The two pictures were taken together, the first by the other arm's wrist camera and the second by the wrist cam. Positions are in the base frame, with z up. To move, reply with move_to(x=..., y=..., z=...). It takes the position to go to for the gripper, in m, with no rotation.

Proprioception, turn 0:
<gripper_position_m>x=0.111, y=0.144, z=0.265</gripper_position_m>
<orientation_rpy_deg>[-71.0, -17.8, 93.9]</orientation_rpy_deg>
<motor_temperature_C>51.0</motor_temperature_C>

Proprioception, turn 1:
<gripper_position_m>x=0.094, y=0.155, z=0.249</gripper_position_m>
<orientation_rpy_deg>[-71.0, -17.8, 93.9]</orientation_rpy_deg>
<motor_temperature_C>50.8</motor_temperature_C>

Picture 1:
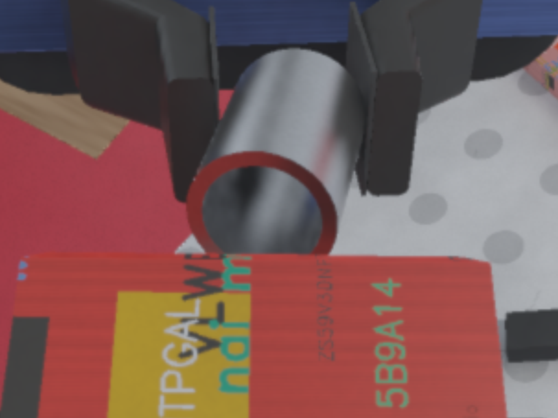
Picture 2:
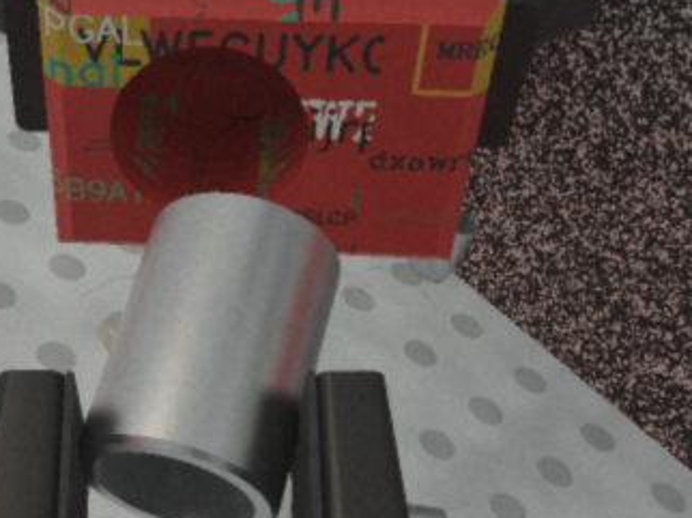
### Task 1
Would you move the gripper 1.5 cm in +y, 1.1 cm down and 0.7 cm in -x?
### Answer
move_to(x=0.087, y=0.170, z=0.238)
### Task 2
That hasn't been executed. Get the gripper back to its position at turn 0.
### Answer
move_to(x=0.111, y=0.144, z=0.265)
